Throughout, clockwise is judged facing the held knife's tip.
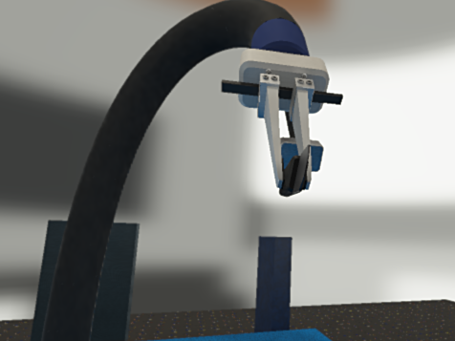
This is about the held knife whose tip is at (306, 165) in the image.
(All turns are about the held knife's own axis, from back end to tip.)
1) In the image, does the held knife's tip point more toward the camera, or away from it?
toward
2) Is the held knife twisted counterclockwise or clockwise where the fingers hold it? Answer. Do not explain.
clockwise
